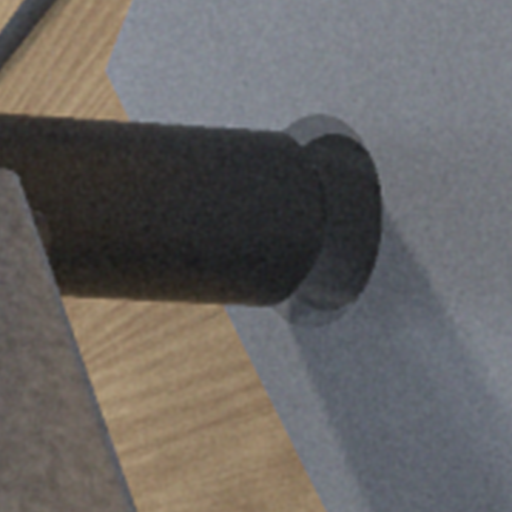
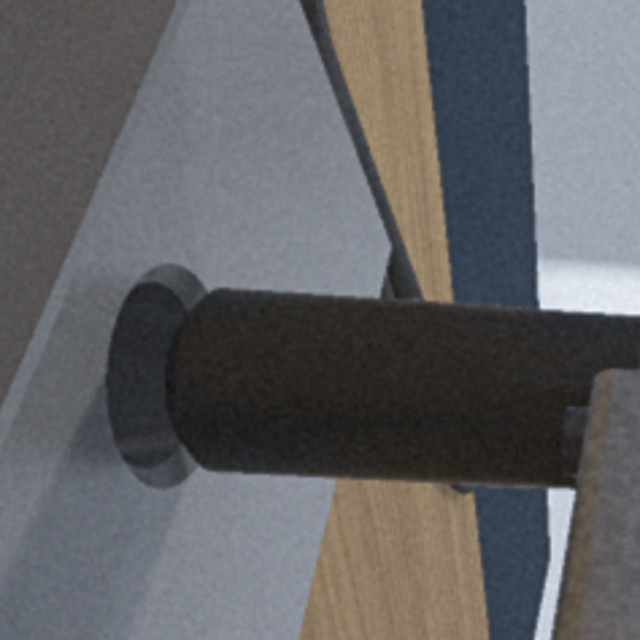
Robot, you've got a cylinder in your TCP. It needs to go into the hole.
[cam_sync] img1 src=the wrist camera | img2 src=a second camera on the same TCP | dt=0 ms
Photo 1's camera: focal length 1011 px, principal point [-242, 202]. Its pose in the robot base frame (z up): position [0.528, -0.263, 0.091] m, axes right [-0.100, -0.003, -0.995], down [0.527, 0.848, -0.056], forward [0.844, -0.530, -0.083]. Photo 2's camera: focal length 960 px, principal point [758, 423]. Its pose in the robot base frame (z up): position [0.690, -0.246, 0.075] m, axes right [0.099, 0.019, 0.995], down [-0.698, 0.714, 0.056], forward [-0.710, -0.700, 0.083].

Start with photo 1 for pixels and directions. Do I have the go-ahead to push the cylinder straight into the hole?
Yes. It's lined up and straight, so slide it straight in.
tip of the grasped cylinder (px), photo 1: [281, 219]
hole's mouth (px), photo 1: [308, 221]
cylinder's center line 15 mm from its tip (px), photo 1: [148, 212]
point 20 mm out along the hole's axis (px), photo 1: [131, 210]
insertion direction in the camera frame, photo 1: [0.99, 0.06, 0.08]
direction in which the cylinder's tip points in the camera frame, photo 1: [0.99, 0.06, 0.08]
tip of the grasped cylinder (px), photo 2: [203, 379]
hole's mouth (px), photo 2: [172, 376]
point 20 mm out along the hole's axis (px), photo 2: [370, 388]
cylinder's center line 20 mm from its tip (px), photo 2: [400, 390]
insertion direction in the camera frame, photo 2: [-0.99, -0.06, -0.08]
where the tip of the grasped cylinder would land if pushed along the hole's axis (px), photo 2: [172, 377]
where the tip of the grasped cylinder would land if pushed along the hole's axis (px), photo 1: [308, 221]
